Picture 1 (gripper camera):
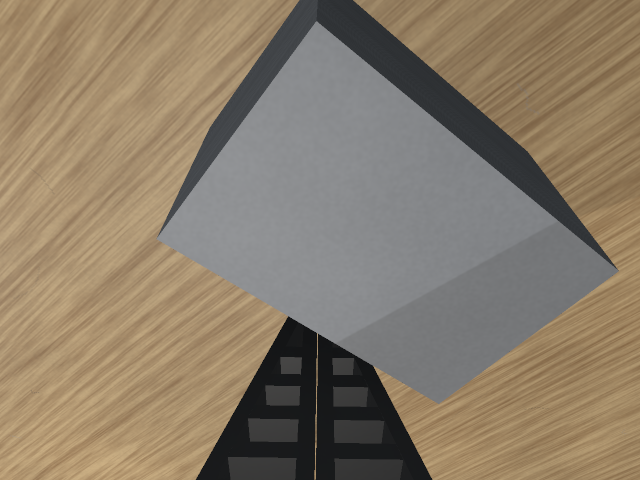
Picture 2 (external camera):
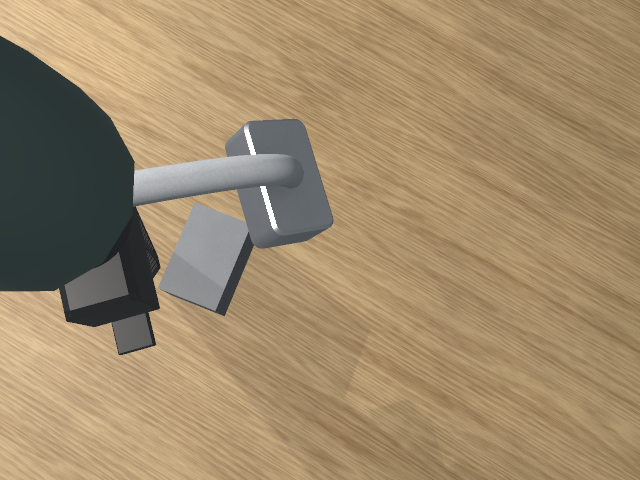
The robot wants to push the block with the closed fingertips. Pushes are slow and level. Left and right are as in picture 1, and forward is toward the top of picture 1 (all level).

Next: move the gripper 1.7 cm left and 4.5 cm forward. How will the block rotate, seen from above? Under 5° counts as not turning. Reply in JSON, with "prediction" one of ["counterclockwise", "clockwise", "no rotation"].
{"prediction": "clockwise"}

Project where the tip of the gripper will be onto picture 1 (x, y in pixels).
(215, 113)

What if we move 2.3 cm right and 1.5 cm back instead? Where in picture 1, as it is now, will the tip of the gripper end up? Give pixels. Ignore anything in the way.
(418, 365)

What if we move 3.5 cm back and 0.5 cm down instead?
(318, 405)

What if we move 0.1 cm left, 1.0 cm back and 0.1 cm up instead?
(314, 353)
